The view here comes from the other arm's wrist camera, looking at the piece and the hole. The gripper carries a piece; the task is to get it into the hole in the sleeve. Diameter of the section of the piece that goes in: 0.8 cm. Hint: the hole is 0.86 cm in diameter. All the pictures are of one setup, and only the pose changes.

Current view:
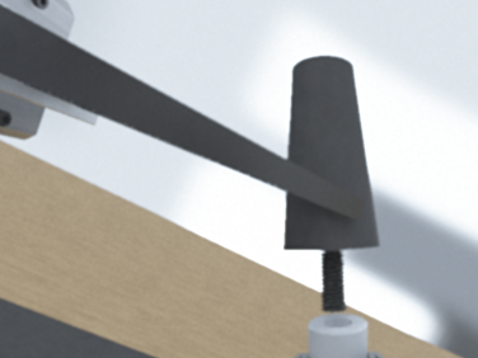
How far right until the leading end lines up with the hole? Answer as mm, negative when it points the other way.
+1
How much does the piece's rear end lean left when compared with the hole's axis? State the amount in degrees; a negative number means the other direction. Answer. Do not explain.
+1
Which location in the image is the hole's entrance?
(337, 322)
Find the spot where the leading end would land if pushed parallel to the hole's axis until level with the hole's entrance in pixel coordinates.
(334, 317)

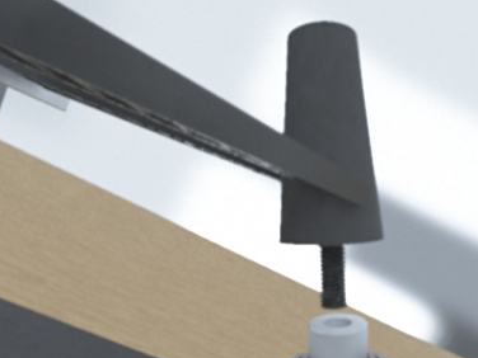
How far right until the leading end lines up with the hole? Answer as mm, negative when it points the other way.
+1
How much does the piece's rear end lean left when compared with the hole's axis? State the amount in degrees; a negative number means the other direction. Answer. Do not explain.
+1
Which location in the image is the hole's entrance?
(337, 322)
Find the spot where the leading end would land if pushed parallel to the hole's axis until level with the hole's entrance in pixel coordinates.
(334, 324)

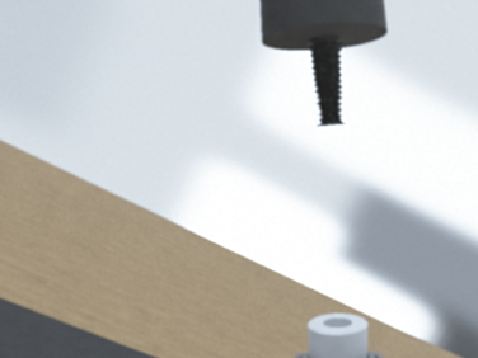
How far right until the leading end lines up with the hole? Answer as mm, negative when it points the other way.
+1
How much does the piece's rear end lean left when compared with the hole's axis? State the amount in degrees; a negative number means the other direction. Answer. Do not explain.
+3
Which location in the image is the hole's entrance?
(337, 322)
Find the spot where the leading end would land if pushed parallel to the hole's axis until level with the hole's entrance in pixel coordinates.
(335, 328)

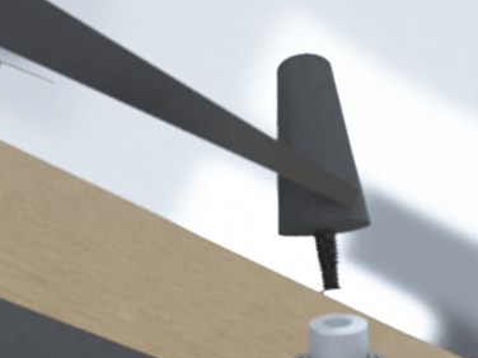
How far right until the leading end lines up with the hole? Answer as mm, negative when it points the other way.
+2
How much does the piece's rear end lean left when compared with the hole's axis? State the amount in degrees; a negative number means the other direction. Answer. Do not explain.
+6
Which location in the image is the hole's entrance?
(337, 322)
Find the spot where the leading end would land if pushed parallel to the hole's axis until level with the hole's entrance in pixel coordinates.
(332, 316)

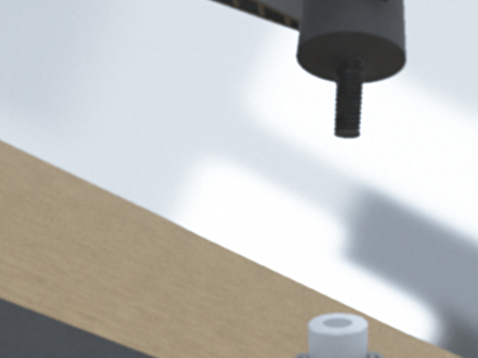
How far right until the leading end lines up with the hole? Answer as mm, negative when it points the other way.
-3
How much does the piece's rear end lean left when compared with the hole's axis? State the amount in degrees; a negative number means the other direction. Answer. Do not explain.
-4
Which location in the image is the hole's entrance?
(337, 322)
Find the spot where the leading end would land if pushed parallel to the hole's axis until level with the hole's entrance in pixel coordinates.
(349, 322)

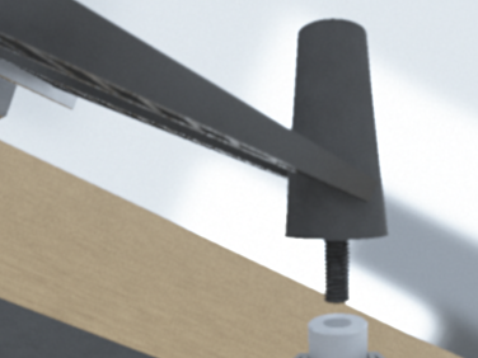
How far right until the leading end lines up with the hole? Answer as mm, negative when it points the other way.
0
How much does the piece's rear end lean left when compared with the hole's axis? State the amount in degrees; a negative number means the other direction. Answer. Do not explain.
0
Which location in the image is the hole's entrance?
(337, 322)
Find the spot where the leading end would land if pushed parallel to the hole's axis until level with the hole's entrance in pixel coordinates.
(337, 322)

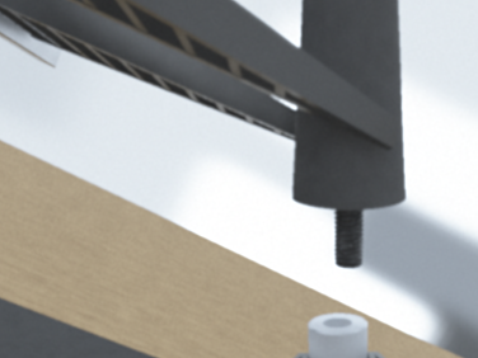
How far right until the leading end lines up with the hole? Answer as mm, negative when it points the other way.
-3
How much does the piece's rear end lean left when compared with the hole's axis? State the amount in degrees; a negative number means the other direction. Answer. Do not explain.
-1
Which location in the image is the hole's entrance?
(337, 322)
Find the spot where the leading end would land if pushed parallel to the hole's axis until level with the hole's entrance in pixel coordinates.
(349, 325)

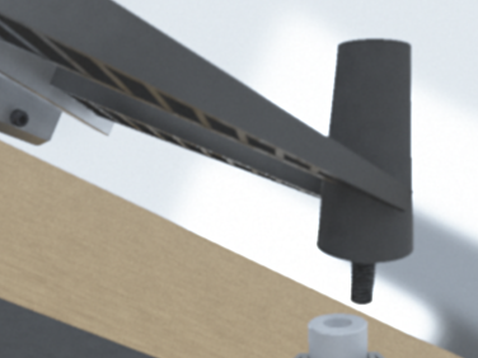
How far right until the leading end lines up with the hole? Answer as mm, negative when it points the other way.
-7
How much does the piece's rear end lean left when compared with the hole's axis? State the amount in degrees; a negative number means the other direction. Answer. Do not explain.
-2
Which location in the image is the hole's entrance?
(337, 322)
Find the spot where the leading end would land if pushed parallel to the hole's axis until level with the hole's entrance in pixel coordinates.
(361, 311)
